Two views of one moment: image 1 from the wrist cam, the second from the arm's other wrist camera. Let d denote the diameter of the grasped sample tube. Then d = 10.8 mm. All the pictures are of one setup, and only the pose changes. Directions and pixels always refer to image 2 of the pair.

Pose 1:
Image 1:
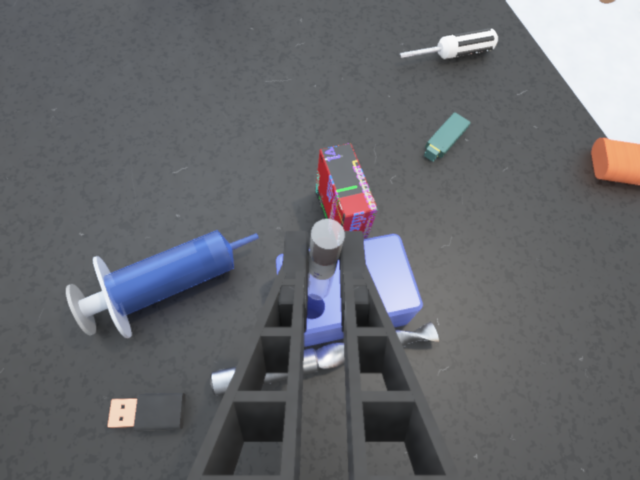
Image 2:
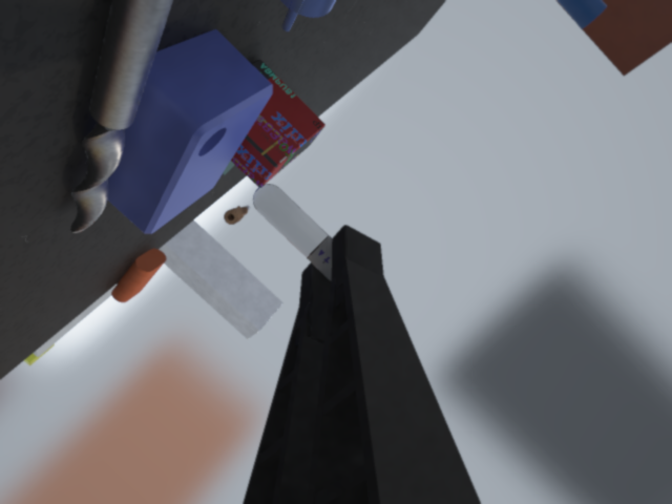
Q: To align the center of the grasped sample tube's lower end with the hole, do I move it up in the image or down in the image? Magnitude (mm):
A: Up, 0.9 mm
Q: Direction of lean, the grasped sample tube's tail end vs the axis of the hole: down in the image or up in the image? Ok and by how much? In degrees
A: 0°
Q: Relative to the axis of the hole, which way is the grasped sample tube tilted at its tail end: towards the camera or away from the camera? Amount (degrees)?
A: 0°
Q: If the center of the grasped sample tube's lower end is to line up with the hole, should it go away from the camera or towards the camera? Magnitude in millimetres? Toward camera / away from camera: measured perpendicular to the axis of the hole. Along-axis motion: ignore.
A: Towards, 1.2 mm
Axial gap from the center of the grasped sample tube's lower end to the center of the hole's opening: 20.6 mm

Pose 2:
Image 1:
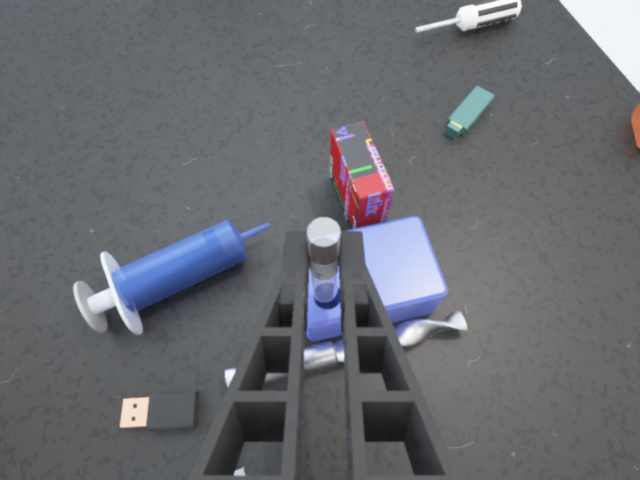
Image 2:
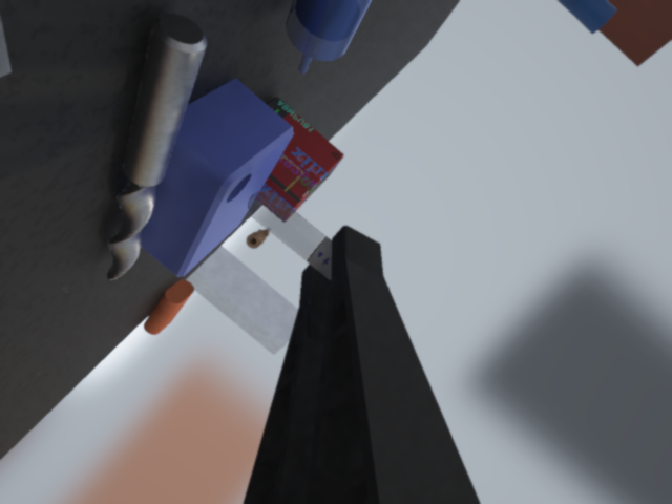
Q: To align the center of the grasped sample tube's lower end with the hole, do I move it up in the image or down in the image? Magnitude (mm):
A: Down, 0.6 mm
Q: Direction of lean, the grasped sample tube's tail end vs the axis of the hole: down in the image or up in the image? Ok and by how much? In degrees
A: Up, 1°
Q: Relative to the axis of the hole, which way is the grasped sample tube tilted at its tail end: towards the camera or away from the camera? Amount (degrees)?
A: Away, 2°
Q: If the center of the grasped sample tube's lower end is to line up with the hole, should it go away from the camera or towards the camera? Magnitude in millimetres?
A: Away, 1.4 mm
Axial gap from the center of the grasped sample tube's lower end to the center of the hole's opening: 5.2 mm
